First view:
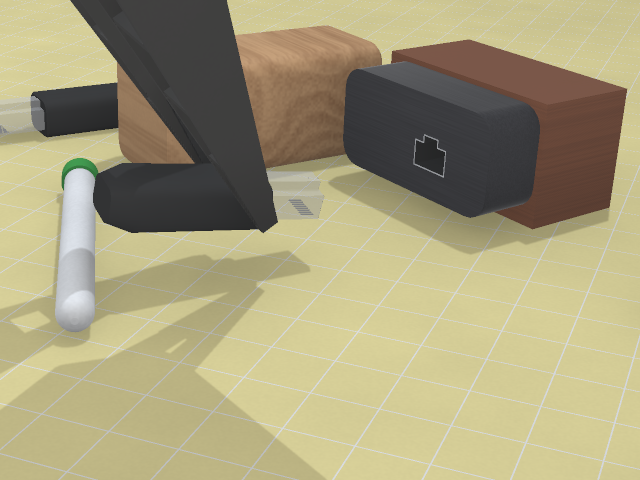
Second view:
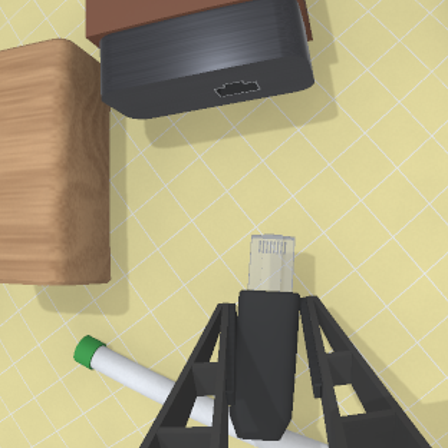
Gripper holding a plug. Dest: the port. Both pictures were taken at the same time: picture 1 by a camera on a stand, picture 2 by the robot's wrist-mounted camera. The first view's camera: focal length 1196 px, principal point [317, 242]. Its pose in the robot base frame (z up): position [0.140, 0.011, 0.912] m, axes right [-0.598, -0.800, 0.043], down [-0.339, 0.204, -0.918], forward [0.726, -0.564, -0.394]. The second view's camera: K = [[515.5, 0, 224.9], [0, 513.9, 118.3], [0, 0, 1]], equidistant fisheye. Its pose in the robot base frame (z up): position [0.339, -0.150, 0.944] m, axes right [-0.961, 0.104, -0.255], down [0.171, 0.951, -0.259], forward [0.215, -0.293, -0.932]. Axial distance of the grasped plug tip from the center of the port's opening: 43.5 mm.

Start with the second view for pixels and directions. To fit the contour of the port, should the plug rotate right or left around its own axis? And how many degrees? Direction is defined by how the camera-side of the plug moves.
10.7° left
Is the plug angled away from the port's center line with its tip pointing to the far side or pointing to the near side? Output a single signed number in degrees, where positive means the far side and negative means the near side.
+5.9
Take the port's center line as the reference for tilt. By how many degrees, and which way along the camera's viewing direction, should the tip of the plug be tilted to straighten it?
5.9° toward the camera
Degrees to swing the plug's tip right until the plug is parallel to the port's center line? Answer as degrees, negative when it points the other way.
-9.9
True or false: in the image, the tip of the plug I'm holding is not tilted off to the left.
True
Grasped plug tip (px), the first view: [311, 195]
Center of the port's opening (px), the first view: [429, 157]
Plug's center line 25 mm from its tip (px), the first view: [220, 196]
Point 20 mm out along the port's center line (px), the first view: [372, 170]
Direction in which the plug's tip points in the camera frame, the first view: [0.87, -0.03, 0.49]
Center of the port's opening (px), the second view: [237, 89]
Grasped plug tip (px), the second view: [273, 237]
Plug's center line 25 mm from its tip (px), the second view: [267, 329]
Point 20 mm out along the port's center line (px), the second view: [245, 156]
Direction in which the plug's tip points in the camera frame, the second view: [0.08, -0.92, 0.38]
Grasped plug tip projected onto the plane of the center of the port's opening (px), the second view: [254, 87]
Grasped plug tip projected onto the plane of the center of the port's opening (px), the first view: [441, 166]
